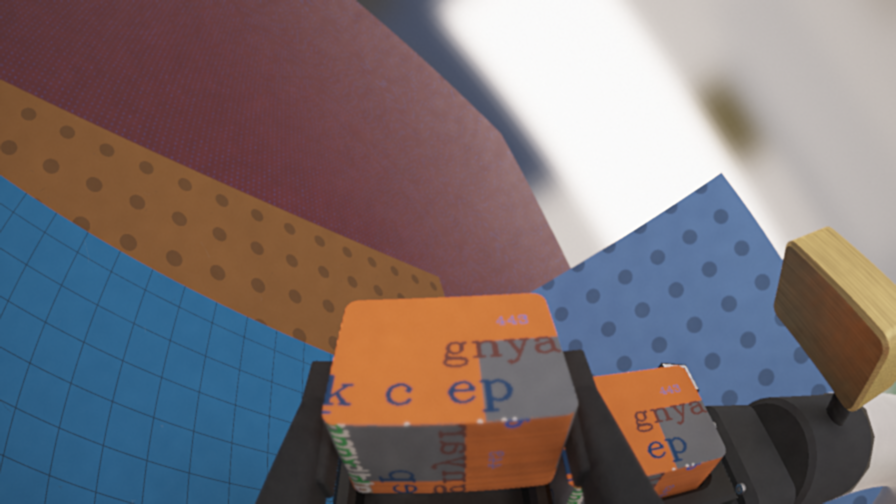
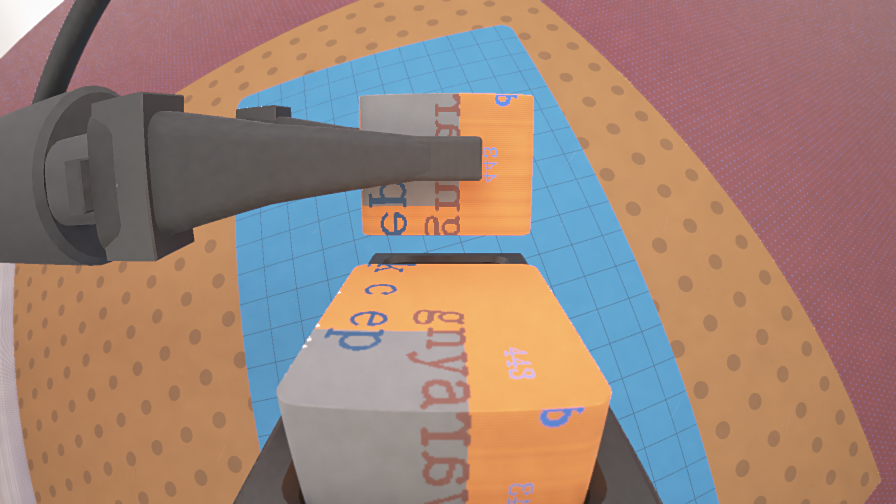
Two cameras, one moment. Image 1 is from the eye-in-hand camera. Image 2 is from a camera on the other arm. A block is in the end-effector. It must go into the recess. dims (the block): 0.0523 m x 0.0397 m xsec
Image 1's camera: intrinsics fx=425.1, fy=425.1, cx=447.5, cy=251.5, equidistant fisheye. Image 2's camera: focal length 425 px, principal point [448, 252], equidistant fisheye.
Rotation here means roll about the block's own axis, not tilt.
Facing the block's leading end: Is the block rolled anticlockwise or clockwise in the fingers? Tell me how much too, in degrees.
0°
